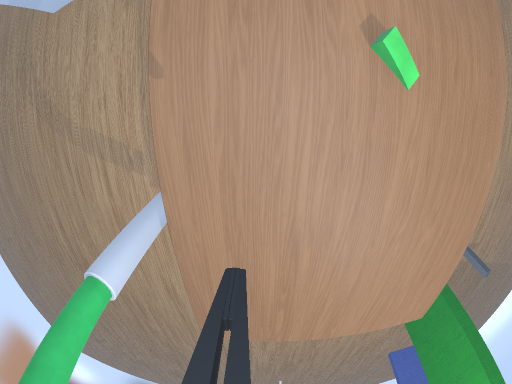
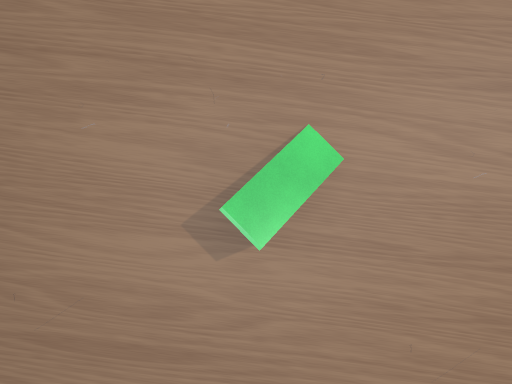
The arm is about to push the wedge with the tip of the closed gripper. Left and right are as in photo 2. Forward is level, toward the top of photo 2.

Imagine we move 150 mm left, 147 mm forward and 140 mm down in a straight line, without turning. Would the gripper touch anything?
No
